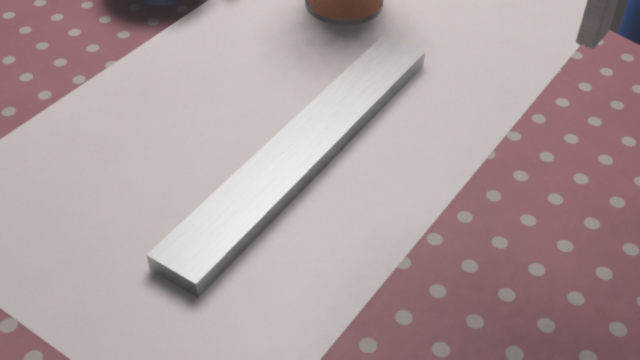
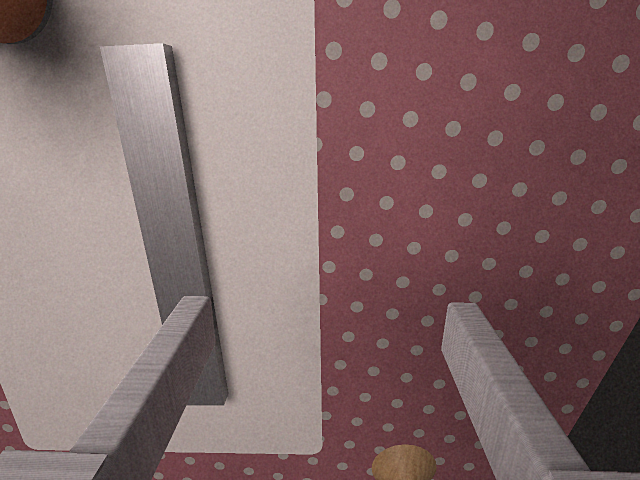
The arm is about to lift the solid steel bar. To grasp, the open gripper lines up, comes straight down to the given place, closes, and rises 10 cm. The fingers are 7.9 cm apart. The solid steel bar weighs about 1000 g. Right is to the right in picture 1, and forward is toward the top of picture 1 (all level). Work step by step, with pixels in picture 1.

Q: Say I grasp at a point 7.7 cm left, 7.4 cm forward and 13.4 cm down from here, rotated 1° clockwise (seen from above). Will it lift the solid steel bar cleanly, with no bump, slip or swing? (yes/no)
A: Open fingertips: (306, 89) and (397, 134)
Their height above the table: 0.9 cm
Way in: clear.
The fingers overlap it by 0.5 cm from their tips.
Width at the pads: 3.7 cm
Once gripped, the pads press on it head-on.
Weight: about 1000 g
Center of mass: (304, 147), 4.8 cm horizontally from the middle of where it's gripped
That's more twist than the pads can resist.
Answer: no
